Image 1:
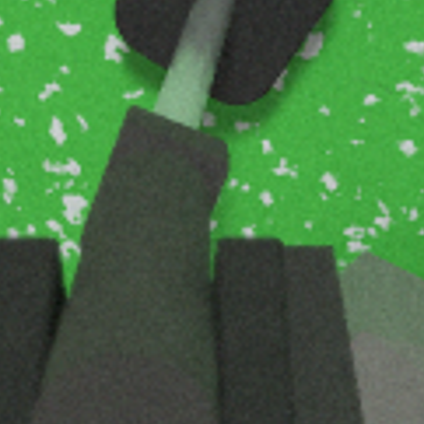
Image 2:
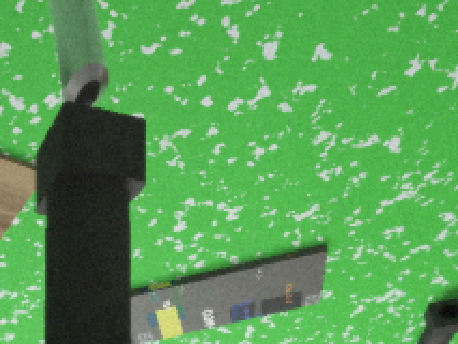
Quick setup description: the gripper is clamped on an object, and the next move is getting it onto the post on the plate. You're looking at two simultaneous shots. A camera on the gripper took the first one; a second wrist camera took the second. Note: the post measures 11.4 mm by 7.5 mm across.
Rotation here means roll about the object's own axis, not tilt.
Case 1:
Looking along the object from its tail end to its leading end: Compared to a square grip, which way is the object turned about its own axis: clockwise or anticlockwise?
clockwise
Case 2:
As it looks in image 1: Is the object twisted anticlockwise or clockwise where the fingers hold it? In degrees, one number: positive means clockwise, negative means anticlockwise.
22
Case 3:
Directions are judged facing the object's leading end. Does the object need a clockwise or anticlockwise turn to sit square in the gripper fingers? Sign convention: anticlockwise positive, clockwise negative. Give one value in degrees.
-22
